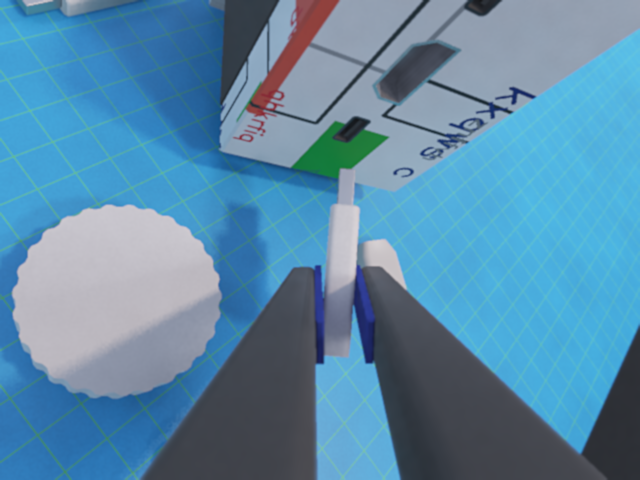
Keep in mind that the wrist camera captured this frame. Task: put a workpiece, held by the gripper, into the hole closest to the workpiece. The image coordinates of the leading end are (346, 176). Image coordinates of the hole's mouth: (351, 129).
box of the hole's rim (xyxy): [334, 117, 368, 141]
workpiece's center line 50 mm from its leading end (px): (334, 343)
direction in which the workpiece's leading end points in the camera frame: [0.08, -0.97, 0.24]
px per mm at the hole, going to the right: 3.2
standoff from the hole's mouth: 16.5 mm
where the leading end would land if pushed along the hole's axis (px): (343, 129)
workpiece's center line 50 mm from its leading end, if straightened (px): (356, 342)
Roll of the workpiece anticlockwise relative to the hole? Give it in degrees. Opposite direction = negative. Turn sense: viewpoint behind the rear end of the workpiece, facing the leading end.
28.1
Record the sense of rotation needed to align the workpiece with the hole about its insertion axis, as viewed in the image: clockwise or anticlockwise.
clockwise
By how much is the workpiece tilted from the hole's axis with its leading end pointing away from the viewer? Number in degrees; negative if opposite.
-5.5
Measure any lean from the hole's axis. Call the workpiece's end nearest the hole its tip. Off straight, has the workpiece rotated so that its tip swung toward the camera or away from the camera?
Toward the camera
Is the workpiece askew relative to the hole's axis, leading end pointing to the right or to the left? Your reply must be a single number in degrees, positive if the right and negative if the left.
7.1
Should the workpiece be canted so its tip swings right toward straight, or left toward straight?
Left
